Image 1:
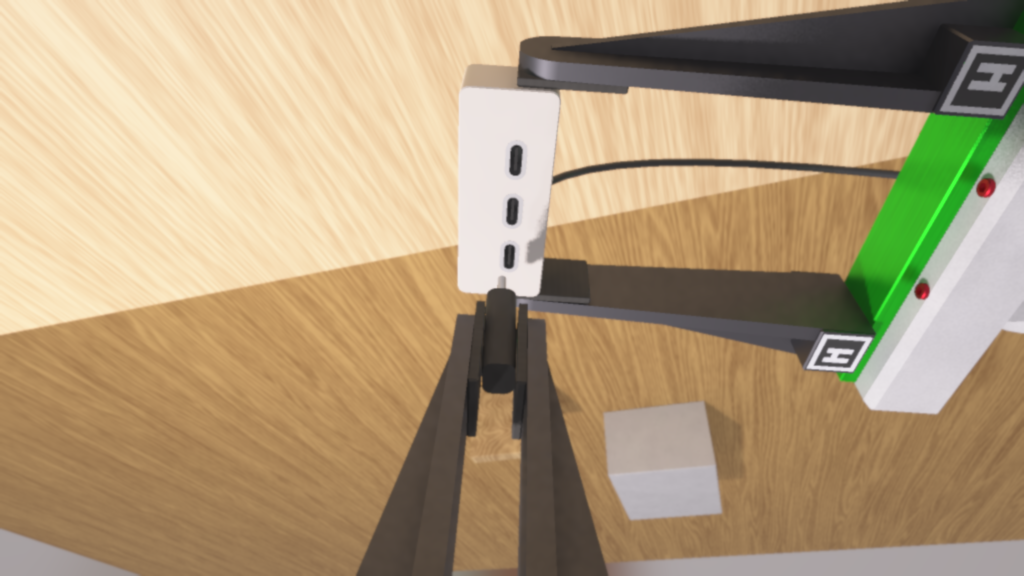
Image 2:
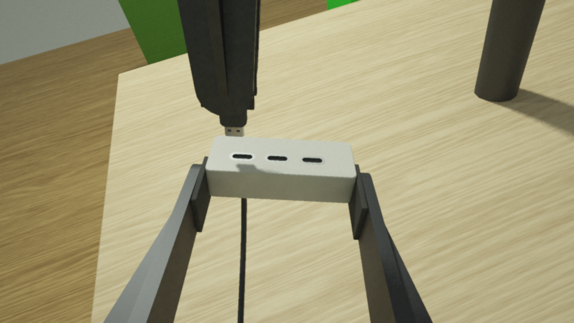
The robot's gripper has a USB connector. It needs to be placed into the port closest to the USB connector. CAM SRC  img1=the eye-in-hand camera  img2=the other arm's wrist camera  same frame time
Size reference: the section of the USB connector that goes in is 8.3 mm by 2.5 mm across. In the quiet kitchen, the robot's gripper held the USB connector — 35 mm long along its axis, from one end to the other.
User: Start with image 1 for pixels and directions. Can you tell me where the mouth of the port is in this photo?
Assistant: [509, 256]

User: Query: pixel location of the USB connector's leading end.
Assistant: [501, 286]

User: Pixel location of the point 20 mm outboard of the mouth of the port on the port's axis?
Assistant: [506, 300]

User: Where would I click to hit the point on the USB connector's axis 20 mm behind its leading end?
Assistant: [499, 335]

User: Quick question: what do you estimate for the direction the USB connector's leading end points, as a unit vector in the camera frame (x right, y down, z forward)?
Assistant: [0.01, -0.63, 0.78]

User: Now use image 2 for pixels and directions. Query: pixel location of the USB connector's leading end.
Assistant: [234, 135]

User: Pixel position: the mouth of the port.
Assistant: [242, 156]

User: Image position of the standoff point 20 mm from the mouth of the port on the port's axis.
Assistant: [240, 118]

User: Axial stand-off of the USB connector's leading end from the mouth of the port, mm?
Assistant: 10.2 mm

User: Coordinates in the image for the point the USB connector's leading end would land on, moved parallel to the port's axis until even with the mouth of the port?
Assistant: [235, 153]

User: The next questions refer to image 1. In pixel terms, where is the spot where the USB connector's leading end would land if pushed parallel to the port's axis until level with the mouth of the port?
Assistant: [503, 264]

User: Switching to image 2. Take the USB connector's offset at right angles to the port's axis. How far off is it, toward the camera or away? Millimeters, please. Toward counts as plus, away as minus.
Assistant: -2.2 mm

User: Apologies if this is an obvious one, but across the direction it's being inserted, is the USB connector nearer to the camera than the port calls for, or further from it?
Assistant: further

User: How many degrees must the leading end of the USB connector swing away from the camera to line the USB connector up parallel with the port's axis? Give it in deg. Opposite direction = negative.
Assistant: -1

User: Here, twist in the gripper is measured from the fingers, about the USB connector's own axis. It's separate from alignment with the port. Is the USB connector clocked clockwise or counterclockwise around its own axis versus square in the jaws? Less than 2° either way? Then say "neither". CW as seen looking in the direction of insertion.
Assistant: neither
